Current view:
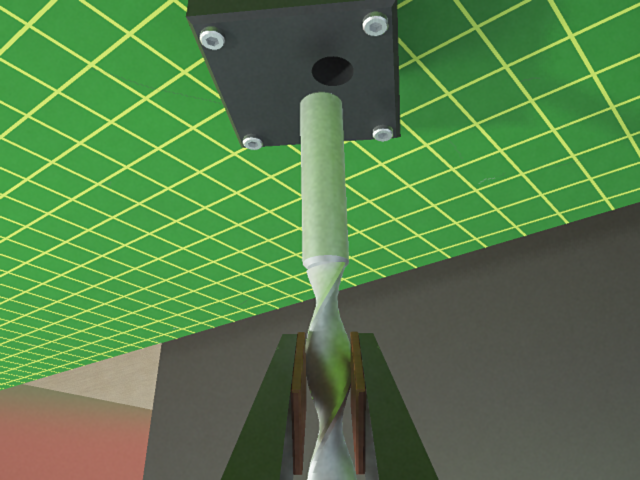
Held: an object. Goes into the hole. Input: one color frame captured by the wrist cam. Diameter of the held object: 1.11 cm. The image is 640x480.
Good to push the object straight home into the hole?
No. Swing the object's rear end 2° to the left and 5° nearer to the camera, pivoting on its leading end. Shift the object 3 mm to the right. Then guide it straight in.
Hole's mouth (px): [332, 71]
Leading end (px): [321, 101]
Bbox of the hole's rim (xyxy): [311, 56, 353, 86]
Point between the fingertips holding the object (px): [328, 367]
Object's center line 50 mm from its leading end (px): [326, 281]
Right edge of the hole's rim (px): [353, 71]
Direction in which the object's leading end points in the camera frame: [-0.03, -0.93, 0.36]
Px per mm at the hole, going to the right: 3.7
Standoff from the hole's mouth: 10 mm
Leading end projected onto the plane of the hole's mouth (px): [321, 72]
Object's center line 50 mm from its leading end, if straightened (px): [317, 274]
